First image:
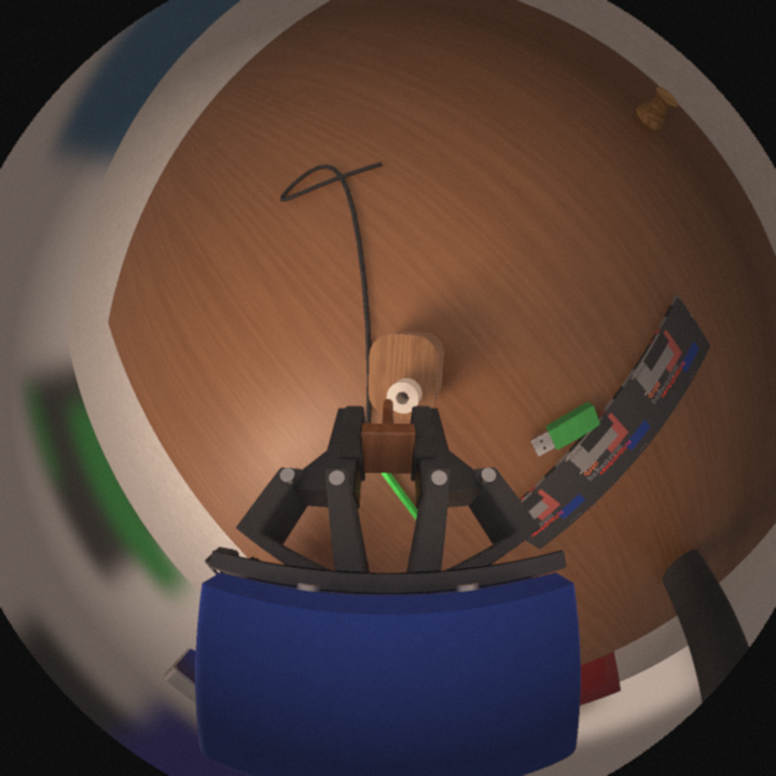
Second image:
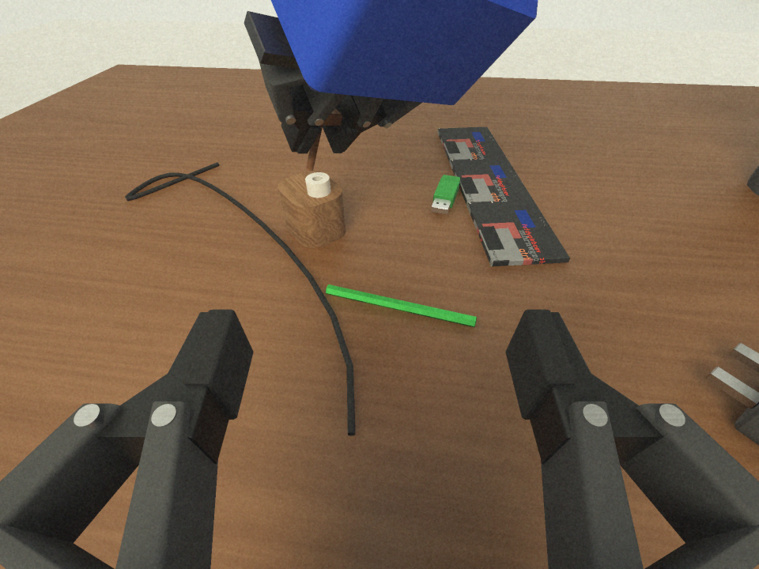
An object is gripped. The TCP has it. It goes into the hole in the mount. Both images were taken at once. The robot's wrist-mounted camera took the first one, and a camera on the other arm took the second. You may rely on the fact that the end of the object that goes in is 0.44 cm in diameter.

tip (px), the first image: (388, 403)
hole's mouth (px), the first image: (402, 398)
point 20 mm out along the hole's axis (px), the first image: (390, 411)
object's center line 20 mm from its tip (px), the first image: (388, 427)
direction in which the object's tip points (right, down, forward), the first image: [0.00, -0.39, 0.92]
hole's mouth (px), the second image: (317, 178)
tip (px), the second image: (309, 169)
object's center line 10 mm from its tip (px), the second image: (312, 153)
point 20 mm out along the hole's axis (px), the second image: (312, 146)
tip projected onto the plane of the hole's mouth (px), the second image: (311, 180)
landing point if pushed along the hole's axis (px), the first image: (392, 398)

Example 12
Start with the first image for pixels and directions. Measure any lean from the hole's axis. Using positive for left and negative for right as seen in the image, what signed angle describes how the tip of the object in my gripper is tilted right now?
16°

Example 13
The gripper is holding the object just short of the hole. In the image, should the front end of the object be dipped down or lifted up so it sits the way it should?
down

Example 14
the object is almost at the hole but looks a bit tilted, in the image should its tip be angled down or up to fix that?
its tip should be angled down.

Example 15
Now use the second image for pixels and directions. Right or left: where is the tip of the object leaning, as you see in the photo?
left
